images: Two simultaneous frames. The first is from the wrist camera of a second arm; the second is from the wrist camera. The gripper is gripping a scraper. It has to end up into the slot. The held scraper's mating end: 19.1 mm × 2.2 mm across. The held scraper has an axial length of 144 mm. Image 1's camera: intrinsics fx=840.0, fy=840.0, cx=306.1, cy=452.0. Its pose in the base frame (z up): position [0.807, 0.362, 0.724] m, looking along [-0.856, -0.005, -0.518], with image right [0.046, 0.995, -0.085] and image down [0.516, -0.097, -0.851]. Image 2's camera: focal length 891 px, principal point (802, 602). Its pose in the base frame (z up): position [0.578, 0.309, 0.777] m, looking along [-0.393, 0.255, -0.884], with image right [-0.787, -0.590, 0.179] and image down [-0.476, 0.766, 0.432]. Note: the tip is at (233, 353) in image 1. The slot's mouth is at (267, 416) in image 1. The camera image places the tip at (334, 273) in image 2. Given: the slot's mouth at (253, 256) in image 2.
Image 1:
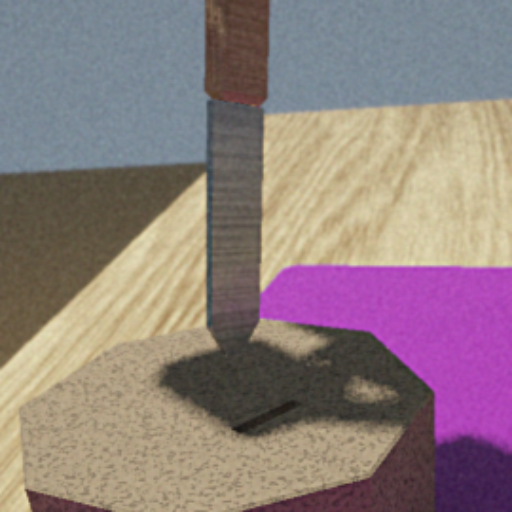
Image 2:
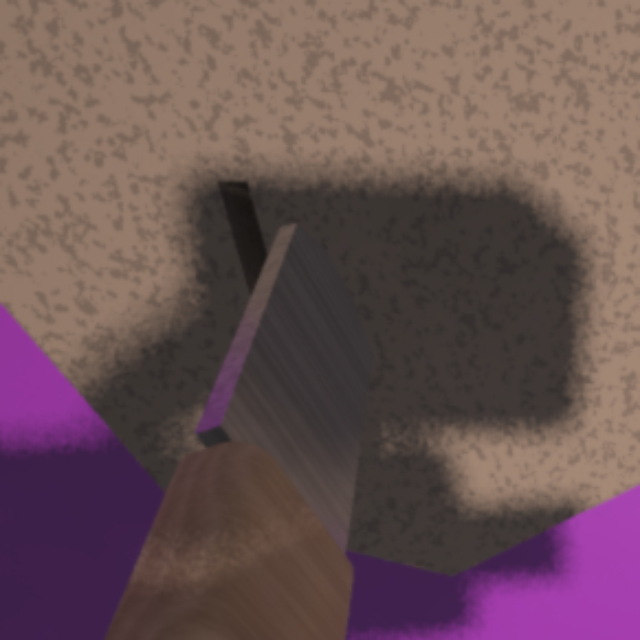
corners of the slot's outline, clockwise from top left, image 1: (230, 429), (293, 399), (303, 403), (240, 434)
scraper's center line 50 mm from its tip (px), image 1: (235, 153)
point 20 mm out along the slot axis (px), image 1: (259, 345)
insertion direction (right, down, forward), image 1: [0.09, 0.85, 0.52]
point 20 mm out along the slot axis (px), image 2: (198, 270)
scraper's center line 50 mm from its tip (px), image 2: (289, 452)
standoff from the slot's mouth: 13 mm
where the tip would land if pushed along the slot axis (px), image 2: (358, 264)
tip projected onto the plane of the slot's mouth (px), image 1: (239, 396)
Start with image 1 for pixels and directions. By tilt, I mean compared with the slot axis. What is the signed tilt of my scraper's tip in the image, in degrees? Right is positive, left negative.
-9°
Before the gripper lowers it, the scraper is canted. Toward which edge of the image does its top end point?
Right
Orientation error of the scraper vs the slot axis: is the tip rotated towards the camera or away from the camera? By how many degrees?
towards, 14 degrees
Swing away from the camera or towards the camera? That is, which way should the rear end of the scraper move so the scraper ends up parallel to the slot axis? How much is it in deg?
towards, 14 degrees
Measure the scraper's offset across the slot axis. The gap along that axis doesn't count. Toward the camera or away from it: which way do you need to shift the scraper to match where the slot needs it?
Toward
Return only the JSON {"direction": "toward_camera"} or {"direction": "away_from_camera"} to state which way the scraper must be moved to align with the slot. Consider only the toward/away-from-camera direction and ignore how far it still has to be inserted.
{"direction": "toward_camera"}
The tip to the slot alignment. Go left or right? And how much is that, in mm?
right, 7 mm
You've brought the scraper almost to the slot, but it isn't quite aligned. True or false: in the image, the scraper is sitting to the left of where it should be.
True
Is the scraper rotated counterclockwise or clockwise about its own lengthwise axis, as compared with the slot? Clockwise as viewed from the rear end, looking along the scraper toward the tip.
counterclockwise
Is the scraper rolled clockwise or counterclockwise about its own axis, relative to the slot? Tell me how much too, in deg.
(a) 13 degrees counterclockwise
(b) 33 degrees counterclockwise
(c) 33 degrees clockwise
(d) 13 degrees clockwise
a
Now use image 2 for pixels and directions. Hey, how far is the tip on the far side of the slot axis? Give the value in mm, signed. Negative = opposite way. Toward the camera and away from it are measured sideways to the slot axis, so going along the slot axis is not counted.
-14
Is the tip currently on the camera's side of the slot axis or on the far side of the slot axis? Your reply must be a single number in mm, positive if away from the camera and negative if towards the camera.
-14
